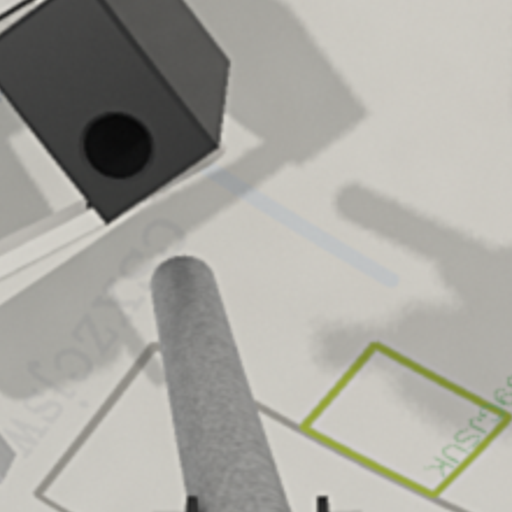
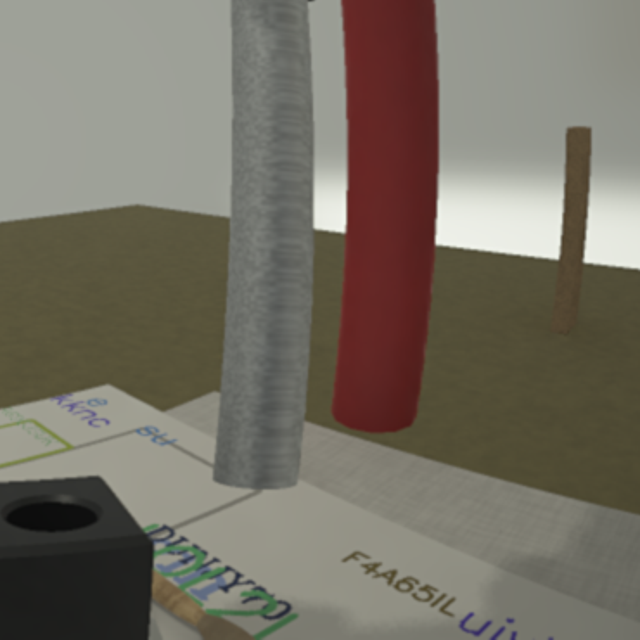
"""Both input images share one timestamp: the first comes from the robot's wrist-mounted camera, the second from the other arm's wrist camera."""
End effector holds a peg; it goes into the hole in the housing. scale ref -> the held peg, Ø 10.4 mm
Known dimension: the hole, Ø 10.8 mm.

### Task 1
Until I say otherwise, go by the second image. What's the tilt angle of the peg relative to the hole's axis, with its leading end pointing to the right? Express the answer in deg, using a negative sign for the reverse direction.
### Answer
-4
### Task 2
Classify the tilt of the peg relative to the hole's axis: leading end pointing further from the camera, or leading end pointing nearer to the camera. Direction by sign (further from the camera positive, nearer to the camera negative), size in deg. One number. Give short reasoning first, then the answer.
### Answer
If it were straight, the peg would be seen about 70° from end-on
It's seen about 79° from end-on
Its tail end leans 79 - 70 = 9° further from the camera, so its leading end points nearer to the camera
Final answer: -9
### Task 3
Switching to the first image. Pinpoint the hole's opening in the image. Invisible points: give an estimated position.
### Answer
(116, 148)
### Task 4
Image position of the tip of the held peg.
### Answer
(182, 284)
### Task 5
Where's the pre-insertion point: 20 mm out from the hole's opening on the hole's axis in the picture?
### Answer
(97, 188)
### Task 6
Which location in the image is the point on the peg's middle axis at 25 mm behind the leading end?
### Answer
(200, 359)
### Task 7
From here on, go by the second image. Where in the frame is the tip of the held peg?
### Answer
(255, 480)
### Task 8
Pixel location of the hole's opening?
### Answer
(51, 512)
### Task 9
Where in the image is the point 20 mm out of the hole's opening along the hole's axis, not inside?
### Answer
(52, 351)
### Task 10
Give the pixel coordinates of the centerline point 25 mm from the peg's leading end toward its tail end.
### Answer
(270, 275)
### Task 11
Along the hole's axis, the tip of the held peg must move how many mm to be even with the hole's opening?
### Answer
3.1 mm
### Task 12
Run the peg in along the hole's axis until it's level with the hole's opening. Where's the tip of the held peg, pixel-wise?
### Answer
(253, 504)
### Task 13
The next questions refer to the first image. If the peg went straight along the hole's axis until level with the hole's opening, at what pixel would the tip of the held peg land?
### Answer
(184, 276)
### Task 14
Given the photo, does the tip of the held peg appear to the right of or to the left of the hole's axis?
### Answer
Right
